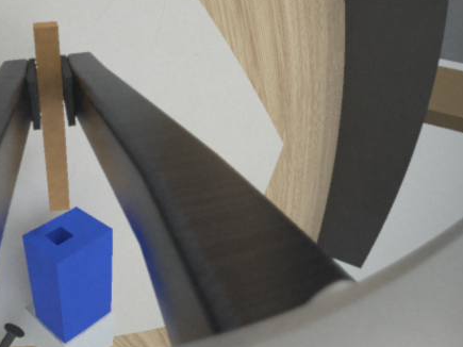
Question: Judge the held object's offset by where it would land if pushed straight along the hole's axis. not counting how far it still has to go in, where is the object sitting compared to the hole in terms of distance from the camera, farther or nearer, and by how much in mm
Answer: farther, 1.7 mm
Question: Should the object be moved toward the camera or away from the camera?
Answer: toward the camera
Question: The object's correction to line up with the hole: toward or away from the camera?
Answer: Toward
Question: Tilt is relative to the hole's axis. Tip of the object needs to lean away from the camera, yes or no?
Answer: No
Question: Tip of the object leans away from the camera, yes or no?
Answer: Yes
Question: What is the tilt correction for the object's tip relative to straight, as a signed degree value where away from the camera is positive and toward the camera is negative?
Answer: -3°
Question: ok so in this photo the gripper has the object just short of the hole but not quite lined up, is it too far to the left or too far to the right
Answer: too far to the right
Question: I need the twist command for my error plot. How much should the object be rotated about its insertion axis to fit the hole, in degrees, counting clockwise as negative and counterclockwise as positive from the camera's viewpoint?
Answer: 36°
